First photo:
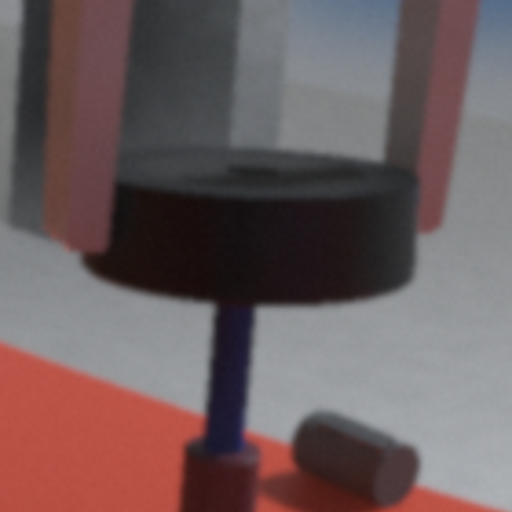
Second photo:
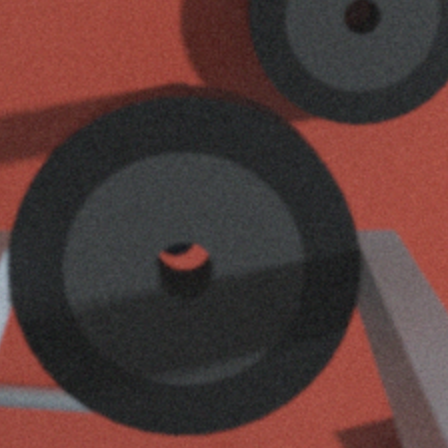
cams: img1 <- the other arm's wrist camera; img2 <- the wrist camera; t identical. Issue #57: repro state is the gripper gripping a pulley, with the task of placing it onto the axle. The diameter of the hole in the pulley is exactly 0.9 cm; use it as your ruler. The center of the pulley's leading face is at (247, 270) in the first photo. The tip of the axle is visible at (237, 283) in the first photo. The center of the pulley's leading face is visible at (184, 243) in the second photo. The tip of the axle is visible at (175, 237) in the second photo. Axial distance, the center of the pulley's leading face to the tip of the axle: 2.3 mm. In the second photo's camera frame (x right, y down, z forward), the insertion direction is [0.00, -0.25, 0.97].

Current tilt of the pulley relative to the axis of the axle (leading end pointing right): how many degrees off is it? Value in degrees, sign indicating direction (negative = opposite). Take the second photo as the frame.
0
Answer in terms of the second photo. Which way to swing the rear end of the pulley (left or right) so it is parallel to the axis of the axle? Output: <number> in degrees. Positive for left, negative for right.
0
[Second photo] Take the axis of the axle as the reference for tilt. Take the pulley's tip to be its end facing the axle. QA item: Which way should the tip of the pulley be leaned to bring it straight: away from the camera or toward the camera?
The tip should be leaned 5° toward the camera.
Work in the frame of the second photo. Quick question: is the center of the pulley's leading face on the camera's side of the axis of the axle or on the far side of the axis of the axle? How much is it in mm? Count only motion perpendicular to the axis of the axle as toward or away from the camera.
0.3 mm to the far side
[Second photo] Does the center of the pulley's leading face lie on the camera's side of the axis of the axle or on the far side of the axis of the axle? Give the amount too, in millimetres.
0.3 mm to the far side
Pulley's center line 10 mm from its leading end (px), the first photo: (250, 210)
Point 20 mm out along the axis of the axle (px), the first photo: (247, 164)
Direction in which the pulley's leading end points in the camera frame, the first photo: [-0.04, 1.00, -0.05]
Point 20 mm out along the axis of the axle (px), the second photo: (174, 280)
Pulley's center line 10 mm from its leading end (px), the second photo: (184, 259)
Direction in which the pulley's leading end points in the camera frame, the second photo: [0.00, -0.17, 0.99]
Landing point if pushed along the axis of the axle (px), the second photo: (184, 238)
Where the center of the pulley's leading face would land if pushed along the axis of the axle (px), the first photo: (246, 283)
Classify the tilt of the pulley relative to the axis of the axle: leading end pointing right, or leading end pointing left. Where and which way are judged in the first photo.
Right
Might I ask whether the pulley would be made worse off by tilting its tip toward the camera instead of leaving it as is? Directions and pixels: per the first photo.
Yes
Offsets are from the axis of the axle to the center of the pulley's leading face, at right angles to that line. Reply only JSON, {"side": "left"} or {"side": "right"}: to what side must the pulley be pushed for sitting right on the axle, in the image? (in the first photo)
{"side": "left"}
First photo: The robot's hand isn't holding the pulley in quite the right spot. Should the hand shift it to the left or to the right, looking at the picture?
It should shift it to the left.
